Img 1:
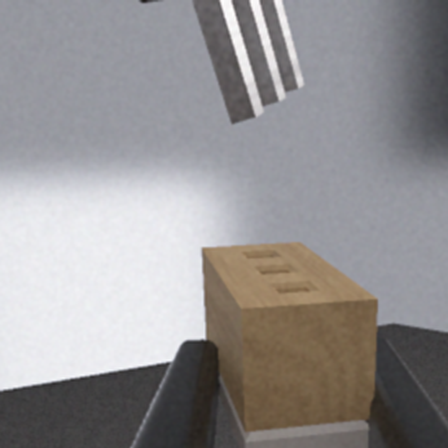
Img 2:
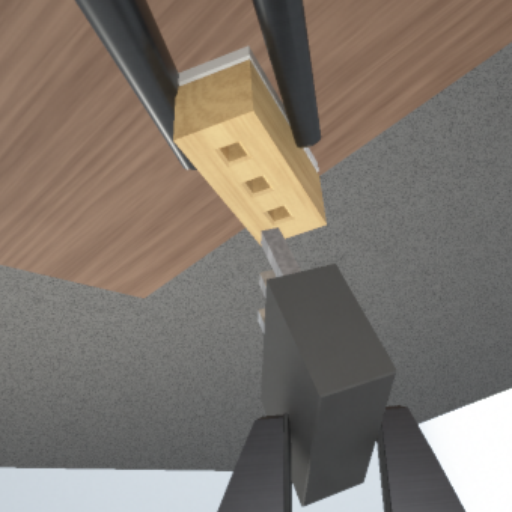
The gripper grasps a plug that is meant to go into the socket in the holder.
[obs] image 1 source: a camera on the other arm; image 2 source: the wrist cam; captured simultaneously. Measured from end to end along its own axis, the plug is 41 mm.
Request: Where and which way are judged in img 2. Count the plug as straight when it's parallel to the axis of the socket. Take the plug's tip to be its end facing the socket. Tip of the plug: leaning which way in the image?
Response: Left
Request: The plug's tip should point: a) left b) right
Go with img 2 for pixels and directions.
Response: b
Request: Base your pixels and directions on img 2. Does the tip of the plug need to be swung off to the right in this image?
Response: Yes.
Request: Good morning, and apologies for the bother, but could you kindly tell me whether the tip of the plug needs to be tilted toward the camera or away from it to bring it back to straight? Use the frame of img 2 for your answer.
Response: Toward
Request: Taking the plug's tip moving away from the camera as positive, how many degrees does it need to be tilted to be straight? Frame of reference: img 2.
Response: -7°
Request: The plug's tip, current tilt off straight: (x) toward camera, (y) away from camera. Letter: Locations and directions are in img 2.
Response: y
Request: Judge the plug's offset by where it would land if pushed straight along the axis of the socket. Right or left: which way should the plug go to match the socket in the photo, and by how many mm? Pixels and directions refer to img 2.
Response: Left, 0.8 mm
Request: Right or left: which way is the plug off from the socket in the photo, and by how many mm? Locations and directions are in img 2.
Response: Right, 0.8 mm
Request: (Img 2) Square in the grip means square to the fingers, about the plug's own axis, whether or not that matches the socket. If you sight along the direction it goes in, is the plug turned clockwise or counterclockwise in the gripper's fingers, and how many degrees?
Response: Clockwise, 8 degrees
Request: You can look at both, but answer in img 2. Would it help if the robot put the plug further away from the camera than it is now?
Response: No
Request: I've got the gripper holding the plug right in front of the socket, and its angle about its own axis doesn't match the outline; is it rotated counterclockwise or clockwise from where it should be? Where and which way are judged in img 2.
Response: It's rotated 29° clockwise from where it should be.
